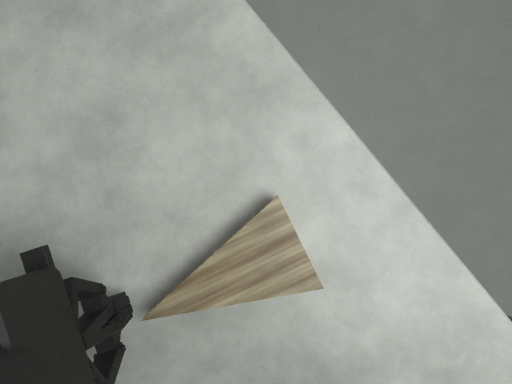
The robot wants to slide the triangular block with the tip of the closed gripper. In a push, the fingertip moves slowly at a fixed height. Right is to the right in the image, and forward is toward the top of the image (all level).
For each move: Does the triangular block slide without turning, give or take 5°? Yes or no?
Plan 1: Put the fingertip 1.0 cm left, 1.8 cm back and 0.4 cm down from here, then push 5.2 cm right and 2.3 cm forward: Yes
